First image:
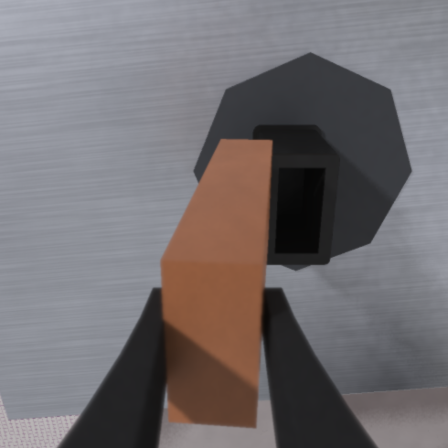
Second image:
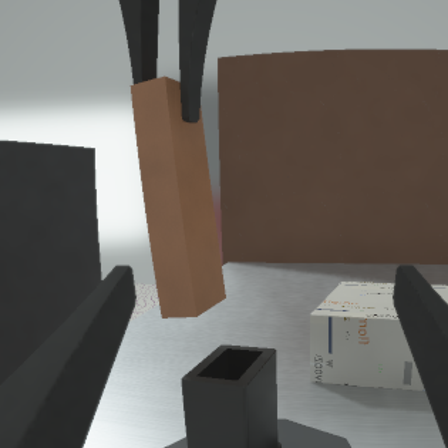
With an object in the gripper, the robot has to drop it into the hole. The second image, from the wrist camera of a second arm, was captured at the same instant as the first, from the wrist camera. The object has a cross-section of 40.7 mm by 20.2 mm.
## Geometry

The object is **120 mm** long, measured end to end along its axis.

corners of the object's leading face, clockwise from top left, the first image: (221, 139), (272, 140), (268, 237), (220, 235)
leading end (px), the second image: (195, 307)
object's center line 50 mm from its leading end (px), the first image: (236, 233)
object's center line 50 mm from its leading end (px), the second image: (182, 215)
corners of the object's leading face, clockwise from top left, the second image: (161, 318), (194, 299), (226, 298), (196, 317)
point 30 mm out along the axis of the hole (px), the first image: (309, 235)
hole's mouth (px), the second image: (231, 363)
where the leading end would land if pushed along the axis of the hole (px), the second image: (198, 348)
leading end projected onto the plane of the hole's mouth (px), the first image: (243, 175)
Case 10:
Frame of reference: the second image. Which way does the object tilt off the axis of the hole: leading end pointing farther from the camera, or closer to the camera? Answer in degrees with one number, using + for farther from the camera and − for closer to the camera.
-2.1
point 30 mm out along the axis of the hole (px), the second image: (229, 305)
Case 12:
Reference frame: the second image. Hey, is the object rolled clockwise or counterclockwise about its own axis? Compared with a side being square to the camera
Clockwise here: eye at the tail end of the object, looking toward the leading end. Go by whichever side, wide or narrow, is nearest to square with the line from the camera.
clockwise
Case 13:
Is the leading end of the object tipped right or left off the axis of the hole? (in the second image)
right
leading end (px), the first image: (245, 190)
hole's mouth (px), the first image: (299, 212)
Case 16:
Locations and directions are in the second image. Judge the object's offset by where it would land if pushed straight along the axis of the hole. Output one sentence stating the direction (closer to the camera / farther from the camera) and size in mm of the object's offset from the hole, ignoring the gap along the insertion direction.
The object is 26 mm farther from the camera.
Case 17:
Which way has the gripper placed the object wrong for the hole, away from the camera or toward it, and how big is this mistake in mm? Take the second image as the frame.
Away from the camera, 26 mm.
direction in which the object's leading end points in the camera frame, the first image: [0.11, -0.44, 0.89]
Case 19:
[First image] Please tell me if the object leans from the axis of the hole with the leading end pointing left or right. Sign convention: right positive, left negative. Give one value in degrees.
5.8
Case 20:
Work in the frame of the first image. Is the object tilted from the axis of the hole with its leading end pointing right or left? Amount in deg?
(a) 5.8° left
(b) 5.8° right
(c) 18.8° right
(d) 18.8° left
b
